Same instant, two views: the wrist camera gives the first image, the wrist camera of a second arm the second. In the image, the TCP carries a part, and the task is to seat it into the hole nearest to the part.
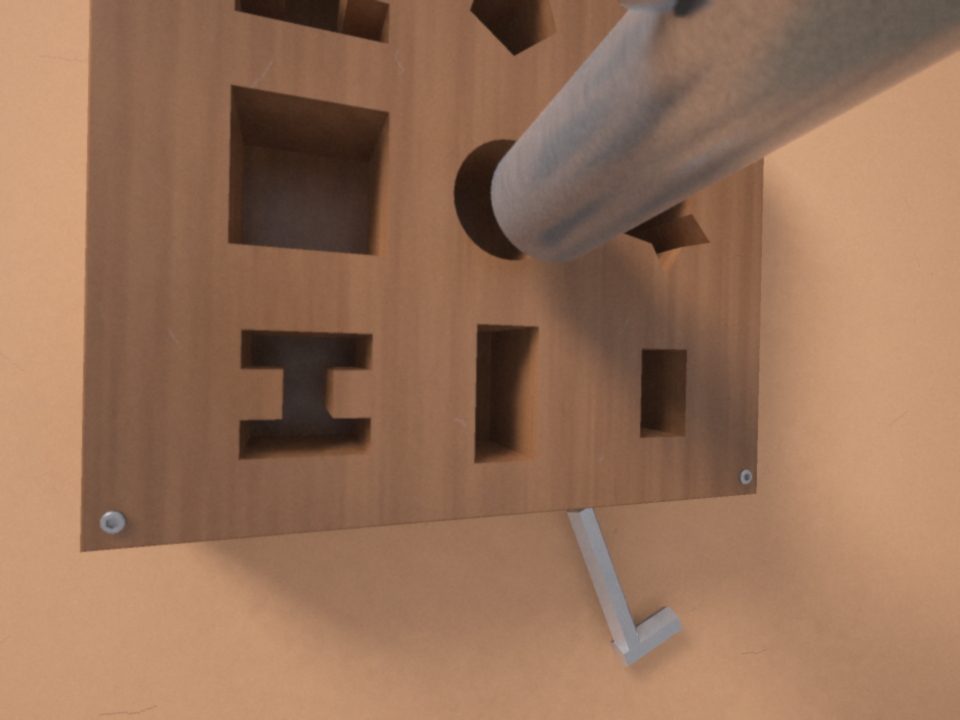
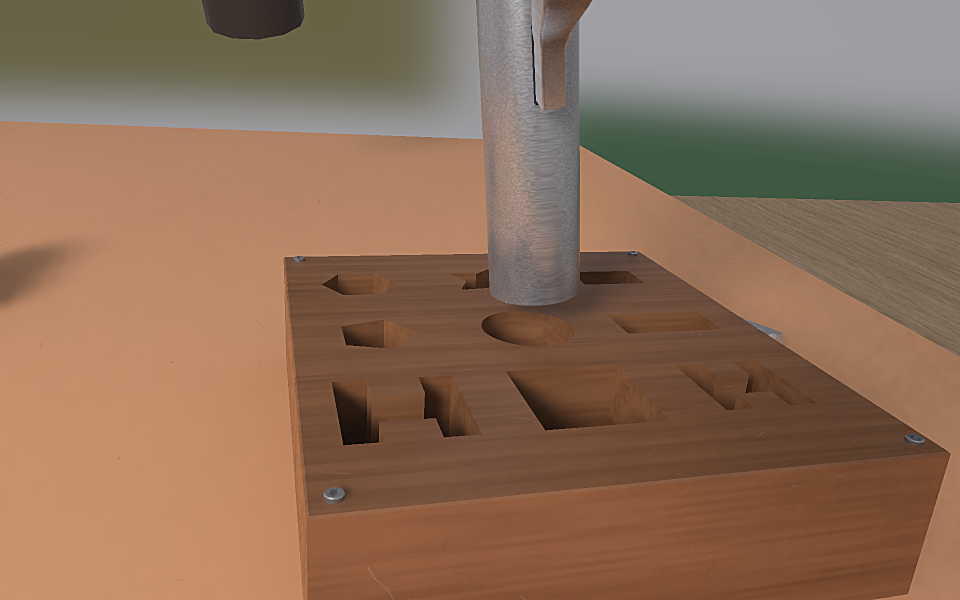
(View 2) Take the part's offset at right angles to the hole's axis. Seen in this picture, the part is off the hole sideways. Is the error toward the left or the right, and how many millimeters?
Toward the right, 1 mm
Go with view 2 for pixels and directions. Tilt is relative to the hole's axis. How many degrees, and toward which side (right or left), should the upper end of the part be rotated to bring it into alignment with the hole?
6° to the right
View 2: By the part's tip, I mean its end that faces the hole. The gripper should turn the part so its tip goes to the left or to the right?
So the tip goes to the left.
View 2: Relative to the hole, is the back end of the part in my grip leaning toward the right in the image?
No
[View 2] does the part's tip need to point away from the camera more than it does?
no
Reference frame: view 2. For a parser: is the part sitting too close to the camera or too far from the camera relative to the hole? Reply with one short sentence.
It is too far from the camera.
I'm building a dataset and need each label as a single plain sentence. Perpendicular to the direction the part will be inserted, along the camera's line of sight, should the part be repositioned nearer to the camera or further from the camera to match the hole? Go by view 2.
It should be repositioned nearer to the camera.
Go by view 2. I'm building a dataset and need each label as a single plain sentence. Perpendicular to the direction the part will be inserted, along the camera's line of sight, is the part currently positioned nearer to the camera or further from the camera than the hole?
It is positioned further from the camera.
